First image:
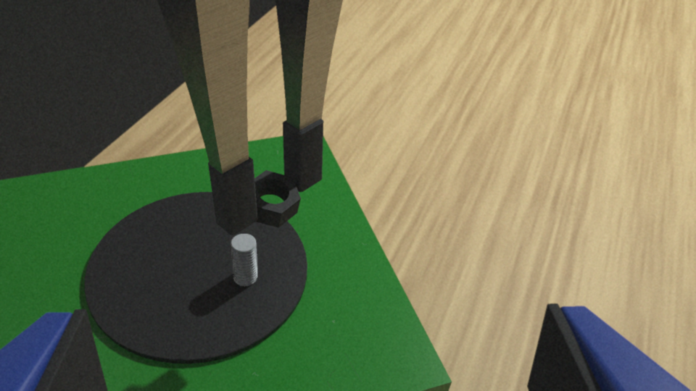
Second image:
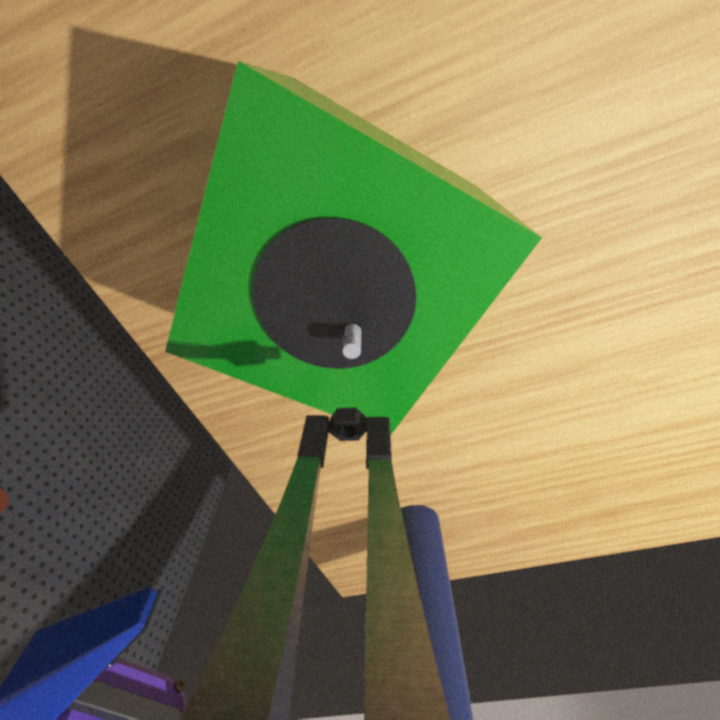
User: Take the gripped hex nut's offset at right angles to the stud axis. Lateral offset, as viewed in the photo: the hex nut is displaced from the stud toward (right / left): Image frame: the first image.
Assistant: Right
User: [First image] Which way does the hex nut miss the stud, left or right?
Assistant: right
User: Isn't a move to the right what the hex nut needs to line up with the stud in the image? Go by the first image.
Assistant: No
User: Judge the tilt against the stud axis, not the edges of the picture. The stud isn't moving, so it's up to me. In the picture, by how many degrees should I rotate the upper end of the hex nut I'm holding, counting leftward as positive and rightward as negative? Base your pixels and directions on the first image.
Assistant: 6°
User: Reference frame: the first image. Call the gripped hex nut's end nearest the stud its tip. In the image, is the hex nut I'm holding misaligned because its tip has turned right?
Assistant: No
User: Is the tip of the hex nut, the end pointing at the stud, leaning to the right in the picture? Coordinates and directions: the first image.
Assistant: No
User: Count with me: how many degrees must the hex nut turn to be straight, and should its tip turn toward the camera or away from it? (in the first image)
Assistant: 9 degrees, toward the camera.
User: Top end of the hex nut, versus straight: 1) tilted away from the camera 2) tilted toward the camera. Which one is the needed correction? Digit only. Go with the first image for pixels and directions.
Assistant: 1
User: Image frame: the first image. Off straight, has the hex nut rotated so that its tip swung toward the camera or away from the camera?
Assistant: Away from the camera
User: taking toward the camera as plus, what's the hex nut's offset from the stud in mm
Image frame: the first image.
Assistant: +11 mm
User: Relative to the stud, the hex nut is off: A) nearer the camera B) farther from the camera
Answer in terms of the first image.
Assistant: A
